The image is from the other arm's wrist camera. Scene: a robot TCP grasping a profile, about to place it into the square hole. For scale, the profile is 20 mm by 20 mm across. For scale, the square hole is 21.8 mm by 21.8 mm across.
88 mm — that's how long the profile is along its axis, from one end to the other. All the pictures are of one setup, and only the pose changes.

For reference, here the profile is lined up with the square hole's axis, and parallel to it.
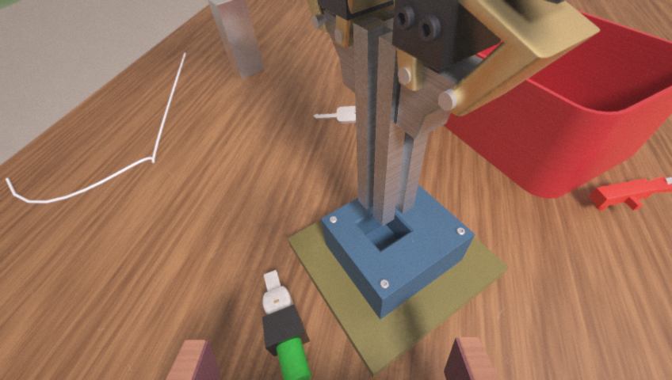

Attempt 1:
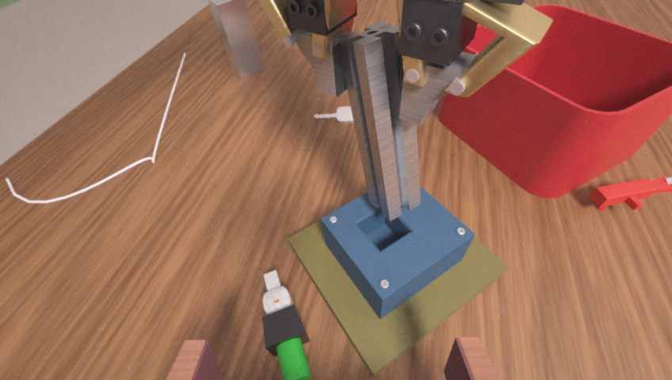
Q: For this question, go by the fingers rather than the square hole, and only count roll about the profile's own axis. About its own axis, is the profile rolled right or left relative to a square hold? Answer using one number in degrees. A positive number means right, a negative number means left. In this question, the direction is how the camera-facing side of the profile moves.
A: -26.1
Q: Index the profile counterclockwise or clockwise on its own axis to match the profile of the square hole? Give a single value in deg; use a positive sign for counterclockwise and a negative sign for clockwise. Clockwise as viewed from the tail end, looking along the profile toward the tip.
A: 3.9
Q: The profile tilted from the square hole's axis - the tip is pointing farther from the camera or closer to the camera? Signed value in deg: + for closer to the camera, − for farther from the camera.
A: 8.3
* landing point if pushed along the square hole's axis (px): (392, 214)

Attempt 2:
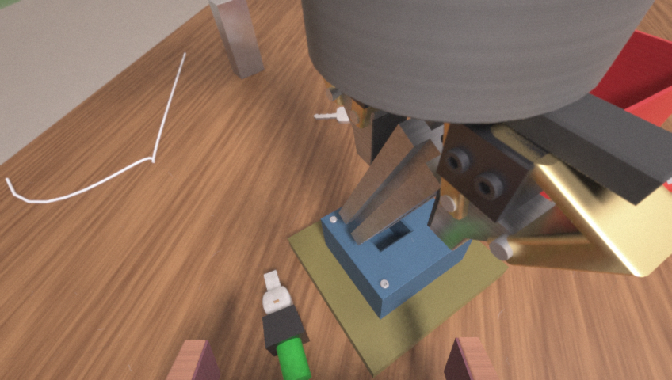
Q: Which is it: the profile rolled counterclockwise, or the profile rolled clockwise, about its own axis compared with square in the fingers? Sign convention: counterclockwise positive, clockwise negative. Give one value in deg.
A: 0.3
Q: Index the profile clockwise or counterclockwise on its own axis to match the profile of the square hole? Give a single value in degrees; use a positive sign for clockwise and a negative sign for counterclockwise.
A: -1.3
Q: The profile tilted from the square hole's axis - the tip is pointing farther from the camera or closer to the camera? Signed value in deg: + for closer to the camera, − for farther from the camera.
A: -18.7
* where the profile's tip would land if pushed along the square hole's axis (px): (364, 231)
